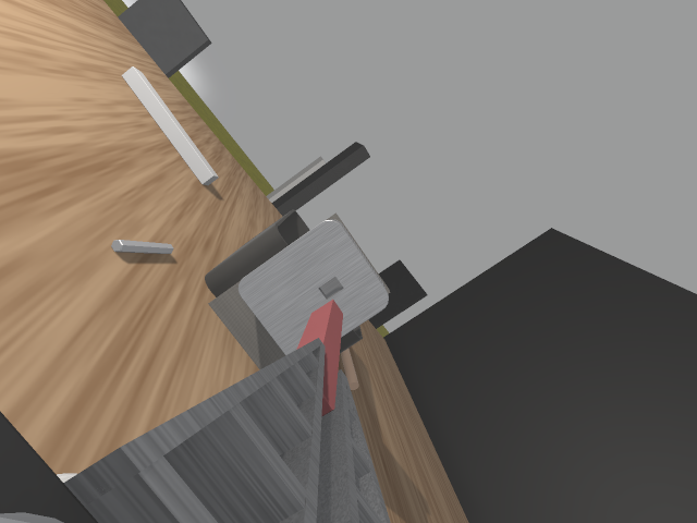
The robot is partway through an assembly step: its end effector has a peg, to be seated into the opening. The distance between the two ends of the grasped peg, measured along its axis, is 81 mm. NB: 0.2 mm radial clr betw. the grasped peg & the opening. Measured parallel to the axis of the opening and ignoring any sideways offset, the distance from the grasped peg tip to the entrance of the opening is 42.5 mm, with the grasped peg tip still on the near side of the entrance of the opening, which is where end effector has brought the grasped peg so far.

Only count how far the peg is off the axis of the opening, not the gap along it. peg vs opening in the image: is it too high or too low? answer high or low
low

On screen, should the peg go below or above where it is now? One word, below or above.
above

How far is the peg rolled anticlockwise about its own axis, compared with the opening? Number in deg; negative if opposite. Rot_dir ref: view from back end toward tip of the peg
-2
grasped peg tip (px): x=327, y=313
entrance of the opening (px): x=331, y=288
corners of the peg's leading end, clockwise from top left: x=311, y=312, x=333, y=298, x=343, y=313, x=321, y=327
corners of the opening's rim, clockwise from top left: x=318, y=288, x=335, y=276, x=344, y=288, x=326, y=299
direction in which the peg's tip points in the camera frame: [0.01, -0.15, 0.99]
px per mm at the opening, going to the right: 1.5
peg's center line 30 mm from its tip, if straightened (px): x=321, y=335
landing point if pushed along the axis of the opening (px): x=332, y=292
